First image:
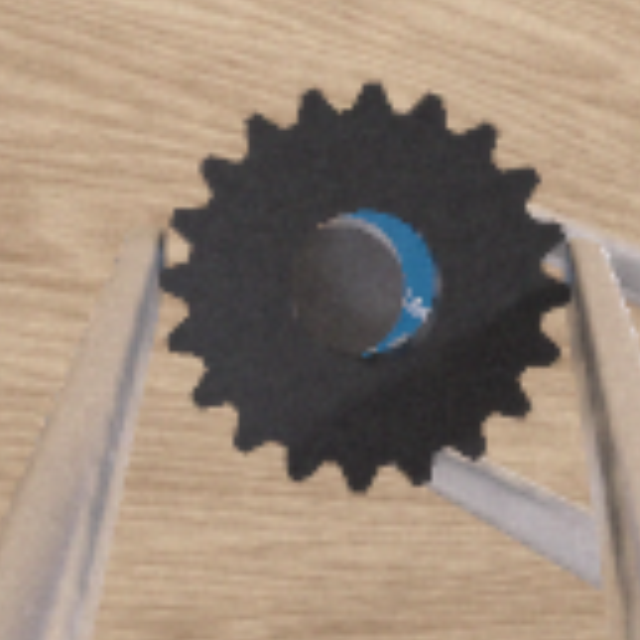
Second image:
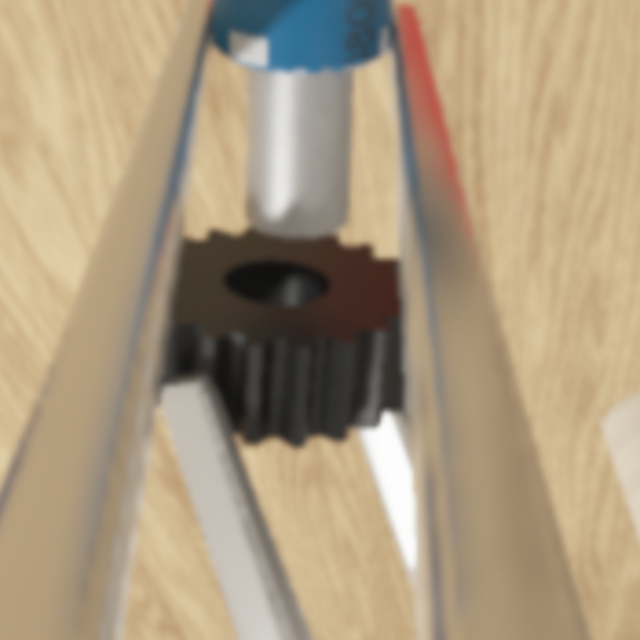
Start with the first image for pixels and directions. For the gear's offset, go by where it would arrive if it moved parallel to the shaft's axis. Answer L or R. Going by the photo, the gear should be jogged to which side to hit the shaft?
L
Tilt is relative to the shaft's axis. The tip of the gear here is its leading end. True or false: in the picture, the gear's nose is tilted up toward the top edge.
False
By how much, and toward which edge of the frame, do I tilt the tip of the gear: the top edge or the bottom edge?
1.6° toward the top edge
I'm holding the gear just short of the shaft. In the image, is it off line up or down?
up
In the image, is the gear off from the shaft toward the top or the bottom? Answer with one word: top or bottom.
top
